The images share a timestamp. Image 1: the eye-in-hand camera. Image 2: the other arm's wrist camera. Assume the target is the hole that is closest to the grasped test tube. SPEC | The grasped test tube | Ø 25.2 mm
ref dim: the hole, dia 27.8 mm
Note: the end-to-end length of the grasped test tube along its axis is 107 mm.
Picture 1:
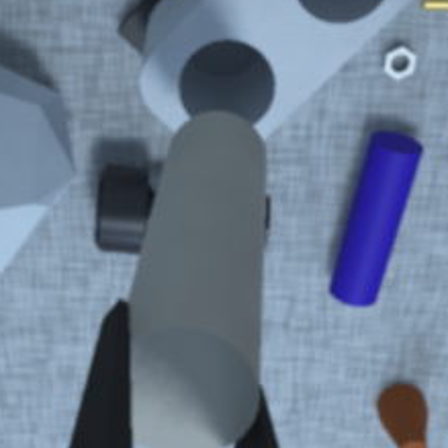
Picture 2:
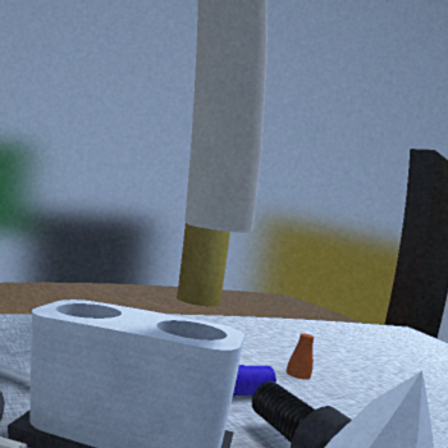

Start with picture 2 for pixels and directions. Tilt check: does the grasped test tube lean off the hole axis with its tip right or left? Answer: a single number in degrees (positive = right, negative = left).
+1
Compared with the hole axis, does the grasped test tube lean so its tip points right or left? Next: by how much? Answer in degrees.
Right, 1 deg
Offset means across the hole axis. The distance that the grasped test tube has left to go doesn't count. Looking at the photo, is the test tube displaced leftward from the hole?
No
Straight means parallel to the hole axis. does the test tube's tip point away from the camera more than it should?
yes
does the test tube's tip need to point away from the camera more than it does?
no
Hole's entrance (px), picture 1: (226, 87)
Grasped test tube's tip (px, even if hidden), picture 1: (217, 158)
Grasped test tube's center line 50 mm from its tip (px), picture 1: (204, 243)
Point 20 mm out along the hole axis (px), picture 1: (228, 114)
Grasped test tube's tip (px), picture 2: (218, 227)
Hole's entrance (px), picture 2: (192, 329)
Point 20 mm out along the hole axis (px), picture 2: (199, 278)
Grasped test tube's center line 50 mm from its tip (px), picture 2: (229, 96)
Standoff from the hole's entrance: 40.0 mm
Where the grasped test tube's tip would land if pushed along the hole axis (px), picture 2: (204, 331)
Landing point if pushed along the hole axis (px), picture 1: (215, 100)
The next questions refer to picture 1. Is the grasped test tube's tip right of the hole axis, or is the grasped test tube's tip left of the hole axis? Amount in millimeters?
Left, 3.4 mm
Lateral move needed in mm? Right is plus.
3.4 mm
